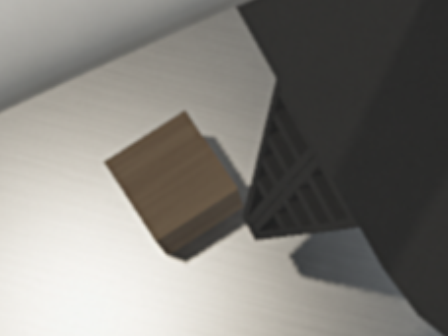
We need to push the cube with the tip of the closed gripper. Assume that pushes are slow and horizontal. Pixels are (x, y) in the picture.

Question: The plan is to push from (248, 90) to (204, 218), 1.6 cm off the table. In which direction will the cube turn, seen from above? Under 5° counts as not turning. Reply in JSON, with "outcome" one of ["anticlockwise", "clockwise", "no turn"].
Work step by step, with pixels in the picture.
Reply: In the picture, it goes mostly down.
The center of mass is at (175, 185). Projected to the push's height, it's at (172, 180).
The push's line passes right of the center of mass.
Pushing down, right of the center of mass, turns it clockwise.
Answer: {"outcome": "clockwise"}
